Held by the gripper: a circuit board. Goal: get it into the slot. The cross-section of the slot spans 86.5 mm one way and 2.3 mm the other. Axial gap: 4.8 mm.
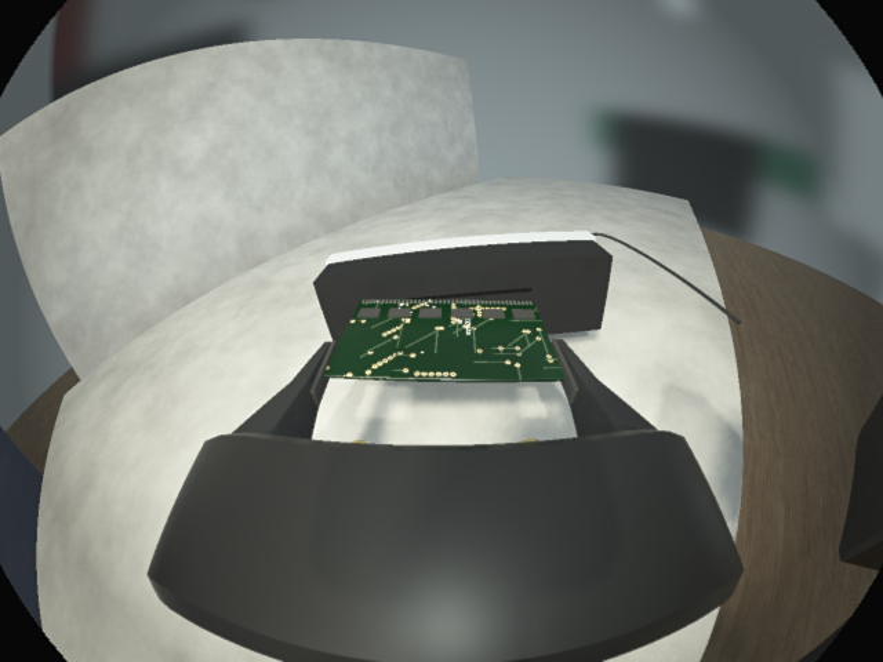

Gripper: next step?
Twist the circuit board 6° anticlockwise, as seen from its rear end. Then slide it straight in.
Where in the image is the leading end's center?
[446, 300]
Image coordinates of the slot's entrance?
[446, 296]
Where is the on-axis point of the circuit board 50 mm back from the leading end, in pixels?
[443, 370]
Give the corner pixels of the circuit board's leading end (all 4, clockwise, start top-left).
[364, 299], [529, 300], [529, 303], [364, 302]
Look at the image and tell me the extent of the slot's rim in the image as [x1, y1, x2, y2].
[365, 288, 529, 306]
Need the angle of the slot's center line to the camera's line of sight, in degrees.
28°
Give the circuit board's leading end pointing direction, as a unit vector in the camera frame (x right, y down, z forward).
[0.04, -0.57, 0.82]
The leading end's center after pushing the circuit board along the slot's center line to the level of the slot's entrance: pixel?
[446, 296]
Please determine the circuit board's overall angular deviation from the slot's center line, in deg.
2°
